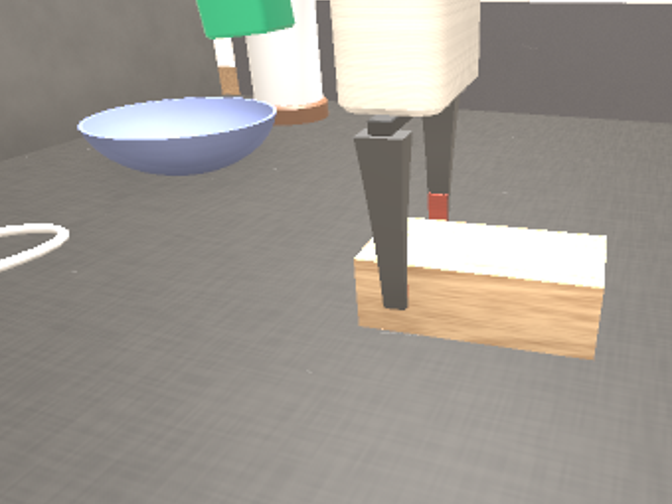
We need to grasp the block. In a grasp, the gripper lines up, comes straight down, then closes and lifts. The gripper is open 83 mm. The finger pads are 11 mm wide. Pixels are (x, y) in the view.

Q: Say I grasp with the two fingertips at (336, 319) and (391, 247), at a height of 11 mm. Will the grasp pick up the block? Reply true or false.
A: false
